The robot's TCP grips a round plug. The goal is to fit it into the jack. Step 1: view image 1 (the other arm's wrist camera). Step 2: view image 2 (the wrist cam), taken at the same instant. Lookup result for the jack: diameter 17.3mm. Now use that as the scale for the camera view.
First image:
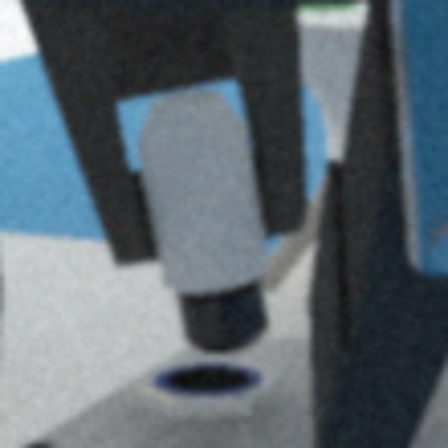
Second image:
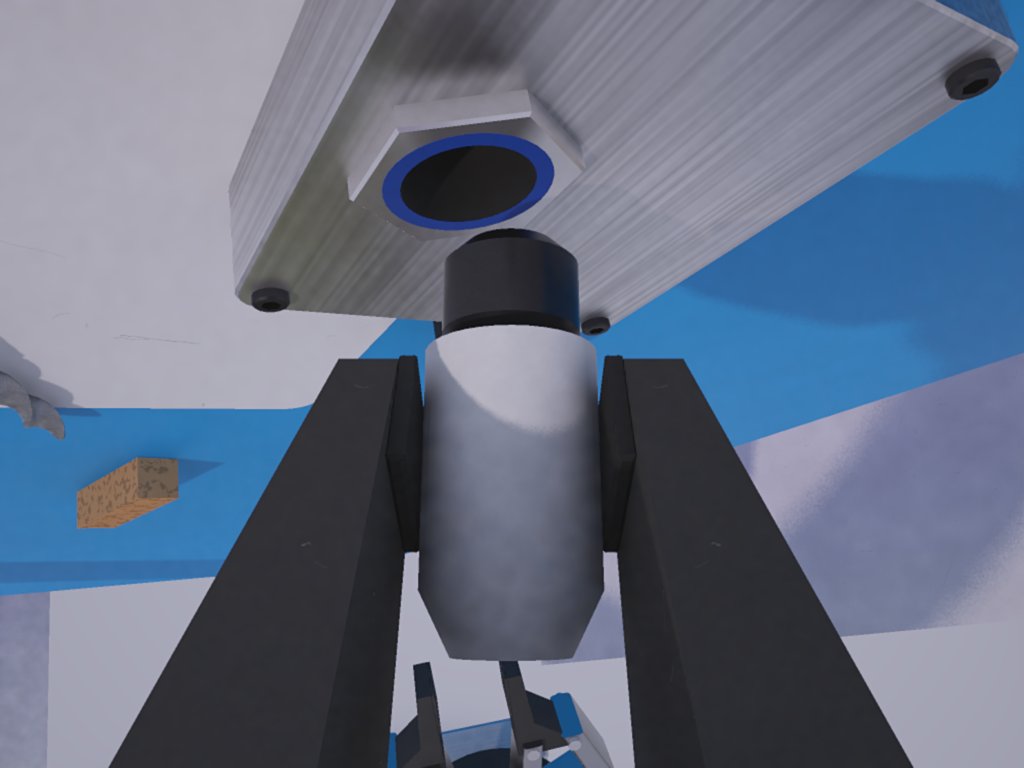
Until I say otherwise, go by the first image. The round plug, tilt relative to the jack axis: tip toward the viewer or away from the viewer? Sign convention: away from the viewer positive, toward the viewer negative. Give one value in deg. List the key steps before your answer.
If it were straight, the round plug would be seen about 73° from end-on
It's seen about 72° from end-on
Its back end leans 73 - 72 = 1° toward the viewer, so its tip points away from the viewer
Answer: 1

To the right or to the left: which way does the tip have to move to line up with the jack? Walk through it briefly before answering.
Tip at (229, 343), jack at (208, 379)
Gap along the axis ≈ 8.1 mm
Pushed straight in, it lands at (230, 383)
Its miss has a component of 21.9 px to the right
Scale that way ≈ 5.1 px/mm
Offset = 21.9 / 5.1 = 4.3 mm
Answer: left

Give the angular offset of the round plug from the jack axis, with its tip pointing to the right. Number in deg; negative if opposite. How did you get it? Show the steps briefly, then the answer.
Tip at (229, 343)
30 mm back along its center line: (202, 194)
If it were straight, that would be at (226, 191)
The difference has a component of 24.4 px to the left
At about 5.3 px/mm, that's 24.4 / 5.3 = 4.6 mm
Its back end leans asin(4.6 / 30) = 9° that way, so its tip points to the right
Answer: 9

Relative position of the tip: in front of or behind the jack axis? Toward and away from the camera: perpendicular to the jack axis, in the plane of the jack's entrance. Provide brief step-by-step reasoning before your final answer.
The first image: tip at (229, 343), jack at (208, 379)
The second image: tip at (511, 250), jack at (469, 186)
Let g be the gap along the axis, d the offset away from the first image's camera, and s the offset to the right in the first image
s ≈ 4.3 mm
In the first image it looks 6.9 mm out along the axis: 0.95 g + 0.31 d = 6.9
In the second image it looks 8.5 mm out along the axis: 0.85 g - 0.52 d + 0.06 s = 8.5
Solving: g = 8.1 mm, d = -2.6 mm
Answer: in front
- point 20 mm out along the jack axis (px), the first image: (205, 281)
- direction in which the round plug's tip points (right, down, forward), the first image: [0.18, 0.93, 0.32]
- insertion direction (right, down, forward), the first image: [0.02, 0.95, 0.30]
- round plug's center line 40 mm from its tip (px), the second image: (511, 576)
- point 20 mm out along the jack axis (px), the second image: (492, 334)
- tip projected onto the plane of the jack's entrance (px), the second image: (501, 194)
